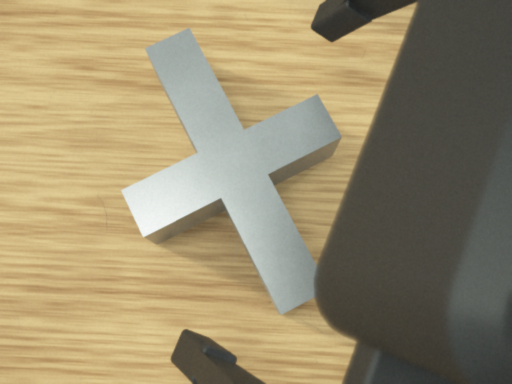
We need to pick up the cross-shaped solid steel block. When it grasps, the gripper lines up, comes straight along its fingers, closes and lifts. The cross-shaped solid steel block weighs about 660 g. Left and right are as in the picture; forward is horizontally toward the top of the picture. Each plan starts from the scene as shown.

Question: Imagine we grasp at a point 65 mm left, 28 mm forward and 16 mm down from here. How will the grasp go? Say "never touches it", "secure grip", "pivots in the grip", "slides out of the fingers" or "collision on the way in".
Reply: never touches it

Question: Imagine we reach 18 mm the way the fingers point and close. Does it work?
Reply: No.
